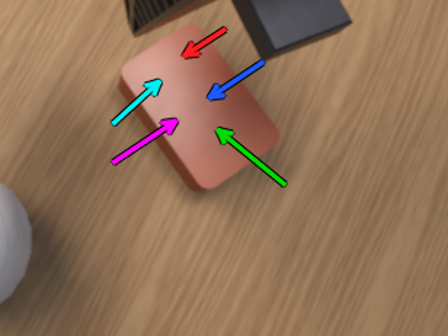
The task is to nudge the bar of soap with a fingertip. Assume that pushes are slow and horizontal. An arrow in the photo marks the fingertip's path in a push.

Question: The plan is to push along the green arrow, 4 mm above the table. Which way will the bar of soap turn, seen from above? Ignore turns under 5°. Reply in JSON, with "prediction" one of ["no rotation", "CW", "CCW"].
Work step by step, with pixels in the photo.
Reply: The push goes from (284, 184) to (218, 130).
In the photo, it goes mostly left.
The center of mass is at (193, 108). Projected to the push's height, it's at (190, 111).
The push's line passes through the center of mass.
Pushing left, through the center of mass, slides it with almost no turn.
Answer: {"prediction": "no rotation"}
